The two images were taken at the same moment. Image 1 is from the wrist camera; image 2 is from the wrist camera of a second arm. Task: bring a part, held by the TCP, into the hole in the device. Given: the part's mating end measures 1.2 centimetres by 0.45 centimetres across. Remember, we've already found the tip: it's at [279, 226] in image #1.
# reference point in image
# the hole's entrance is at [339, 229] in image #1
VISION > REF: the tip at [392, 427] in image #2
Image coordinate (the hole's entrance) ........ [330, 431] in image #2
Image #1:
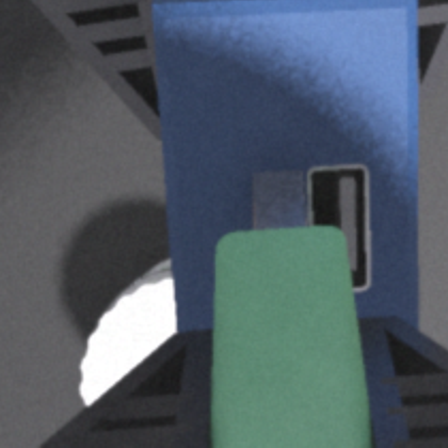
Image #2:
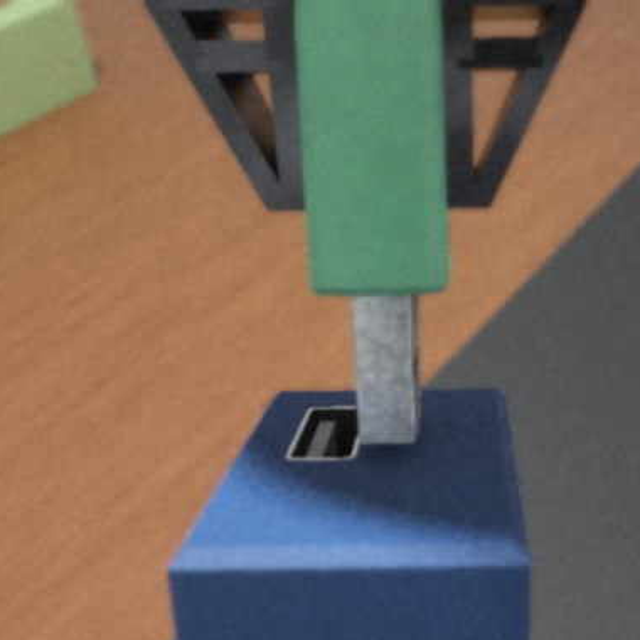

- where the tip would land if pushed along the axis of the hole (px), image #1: [279, 222]
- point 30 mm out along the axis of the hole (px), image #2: [306, 59]
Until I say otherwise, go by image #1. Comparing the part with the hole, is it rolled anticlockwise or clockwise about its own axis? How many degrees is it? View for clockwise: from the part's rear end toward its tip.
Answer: 0°
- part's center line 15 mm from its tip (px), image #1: [285, 337]
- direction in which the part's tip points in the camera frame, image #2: [0.02, 0.97, 0.23]
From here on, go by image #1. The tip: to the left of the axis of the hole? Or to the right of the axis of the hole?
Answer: left
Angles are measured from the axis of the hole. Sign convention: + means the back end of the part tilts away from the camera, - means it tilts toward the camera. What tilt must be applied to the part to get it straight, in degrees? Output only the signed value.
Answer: -6
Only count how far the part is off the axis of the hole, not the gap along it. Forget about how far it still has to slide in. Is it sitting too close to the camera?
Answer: Yes
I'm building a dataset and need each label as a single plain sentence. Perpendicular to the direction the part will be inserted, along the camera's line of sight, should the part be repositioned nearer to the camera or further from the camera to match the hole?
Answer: It should be repositioned further from the camera.
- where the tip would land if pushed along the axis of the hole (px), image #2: [392, 435]
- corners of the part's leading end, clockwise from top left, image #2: [372, 412], [422, 410], [415, 445], [358, 446]
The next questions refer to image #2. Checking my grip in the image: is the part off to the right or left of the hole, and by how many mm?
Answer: Right, 5.3 mm
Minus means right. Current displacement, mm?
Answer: -5.3 mm
